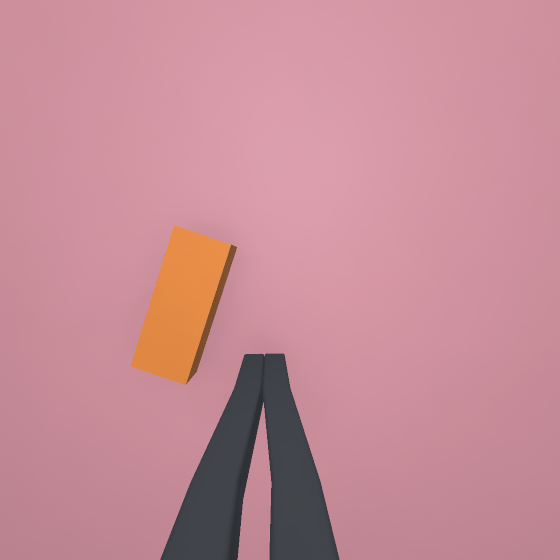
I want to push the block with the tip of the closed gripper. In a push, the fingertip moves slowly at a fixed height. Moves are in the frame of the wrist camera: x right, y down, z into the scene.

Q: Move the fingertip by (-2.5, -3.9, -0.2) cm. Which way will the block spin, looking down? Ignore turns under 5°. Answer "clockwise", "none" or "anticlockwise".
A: anticlockwise

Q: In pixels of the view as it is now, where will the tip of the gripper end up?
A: (208, 277)

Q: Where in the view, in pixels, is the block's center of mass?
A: (186, 304)

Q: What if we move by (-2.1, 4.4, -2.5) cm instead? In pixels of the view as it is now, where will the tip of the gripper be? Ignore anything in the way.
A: (202, 507)

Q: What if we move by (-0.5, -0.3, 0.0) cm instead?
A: (252, 356)

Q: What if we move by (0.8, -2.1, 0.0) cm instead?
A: (282, 316)
